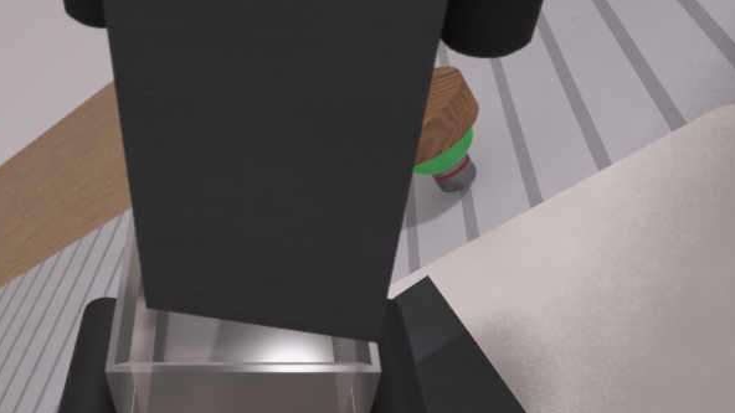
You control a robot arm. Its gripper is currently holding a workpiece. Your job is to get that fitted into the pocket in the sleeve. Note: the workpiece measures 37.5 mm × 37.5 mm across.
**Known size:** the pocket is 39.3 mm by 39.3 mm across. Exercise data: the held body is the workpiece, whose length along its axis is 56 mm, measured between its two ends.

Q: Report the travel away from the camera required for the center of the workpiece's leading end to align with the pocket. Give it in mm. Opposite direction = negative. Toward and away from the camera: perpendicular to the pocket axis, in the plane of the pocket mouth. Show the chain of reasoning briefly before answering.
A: Leading end at [279, 255], pocket at [243, 270]
Gap along the axis ≈ 6.5 mm
Pushed straight in, it lands at [277, 279]
Its miss has a component of 7.8 px nearer to the camera
Scale that way ≈ 3.94 px/mm
Offset = 7.8 / 3.94 = 2.0 mm
Final answer: 2.0

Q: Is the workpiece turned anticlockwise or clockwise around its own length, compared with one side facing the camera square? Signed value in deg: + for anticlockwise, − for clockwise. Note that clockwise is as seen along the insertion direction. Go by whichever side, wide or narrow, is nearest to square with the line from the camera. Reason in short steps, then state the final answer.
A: Across its leading end, its midline runs from [182, 241] to [380, 268]
Square to the camera, that would run from [179, 250] to [380, 259]
So it's rolled about 8° clockwise
Final answer: -8

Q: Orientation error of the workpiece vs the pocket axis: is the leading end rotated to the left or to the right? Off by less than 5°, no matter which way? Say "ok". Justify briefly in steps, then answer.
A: Leading end at [279, 255]
30 mm back along its center line: [286, 98]
If it were straight, that would be at [287, 110]
The difference has a component of 1.0 px to the left
At about 6.85 px/mm, that's 1.0 / 6.85 = 0.1 mm
Its rear end leans asin(0.1 / 30) = 0° that way
Final answer: ok

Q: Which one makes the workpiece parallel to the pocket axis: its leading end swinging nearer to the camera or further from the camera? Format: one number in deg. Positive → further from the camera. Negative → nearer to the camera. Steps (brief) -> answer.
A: If it were straight, the workpiece would be seen about 44° from end-on
It's seen about 50° from end-on
Its rear end leans 50 - 44 = 6° further from the camera, so its leading end points nearer to the camera
Final answer: 6

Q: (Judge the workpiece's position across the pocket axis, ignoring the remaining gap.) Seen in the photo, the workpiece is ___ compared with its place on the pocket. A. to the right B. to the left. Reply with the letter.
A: A

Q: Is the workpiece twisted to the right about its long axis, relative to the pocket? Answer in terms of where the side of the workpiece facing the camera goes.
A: no

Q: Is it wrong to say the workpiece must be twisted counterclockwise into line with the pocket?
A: No

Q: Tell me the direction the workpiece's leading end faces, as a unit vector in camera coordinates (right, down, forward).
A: [0.00, 0.71, 0.70]
